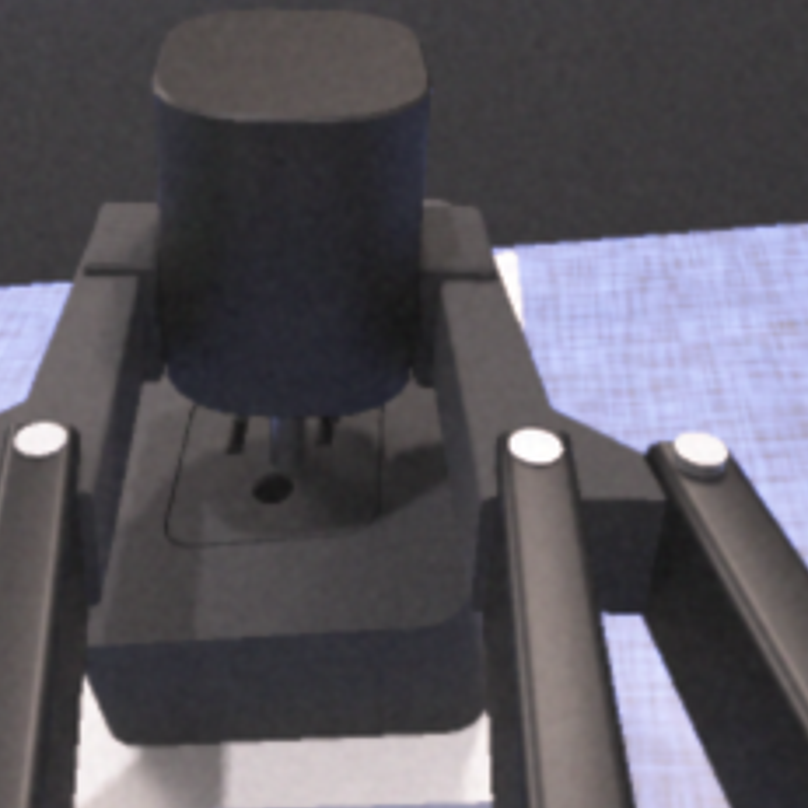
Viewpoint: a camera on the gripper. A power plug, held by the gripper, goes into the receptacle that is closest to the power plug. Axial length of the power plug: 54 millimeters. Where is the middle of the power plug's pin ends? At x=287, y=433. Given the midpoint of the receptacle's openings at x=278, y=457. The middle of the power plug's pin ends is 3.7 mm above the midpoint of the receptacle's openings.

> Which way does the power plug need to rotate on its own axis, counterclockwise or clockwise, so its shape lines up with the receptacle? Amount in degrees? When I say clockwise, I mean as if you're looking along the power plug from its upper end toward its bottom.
5° clockwise
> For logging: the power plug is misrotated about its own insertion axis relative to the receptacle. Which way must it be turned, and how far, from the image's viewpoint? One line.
clockwise 5 degrees
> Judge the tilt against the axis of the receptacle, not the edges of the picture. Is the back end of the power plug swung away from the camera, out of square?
Yes
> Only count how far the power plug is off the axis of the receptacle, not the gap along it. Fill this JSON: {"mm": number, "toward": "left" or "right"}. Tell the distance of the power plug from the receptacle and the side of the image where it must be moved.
{"mm": 2.0, "toward": "left"}
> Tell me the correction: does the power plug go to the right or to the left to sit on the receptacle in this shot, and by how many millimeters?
To the left, 2.0 millimeters
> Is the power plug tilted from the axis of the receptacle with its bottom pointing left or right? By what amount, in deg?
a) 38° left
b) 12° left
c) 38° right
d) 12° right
b
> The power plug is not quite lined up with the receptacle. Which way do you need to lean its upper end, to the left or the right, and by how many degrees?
To the left, 12°
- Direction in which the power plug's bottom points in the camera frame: [-0.01, 0.88, 0.47]
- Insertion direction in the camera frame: [0.20, 0.83, 0.51]
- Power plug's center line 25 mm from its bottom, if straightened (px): x=247, y=283
